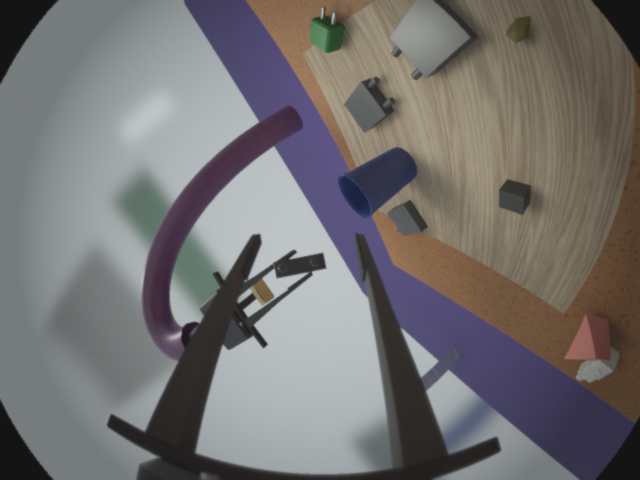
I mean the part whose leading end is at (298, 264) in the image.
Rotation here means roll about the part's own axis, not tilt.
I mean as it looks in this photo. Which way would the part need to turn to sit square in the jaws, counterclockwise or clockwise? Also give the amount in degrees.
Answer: counterclockwise, 24°

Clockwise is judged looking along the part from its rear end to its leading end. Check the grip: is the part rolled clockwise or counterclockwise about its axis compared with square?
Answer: counterclockwise
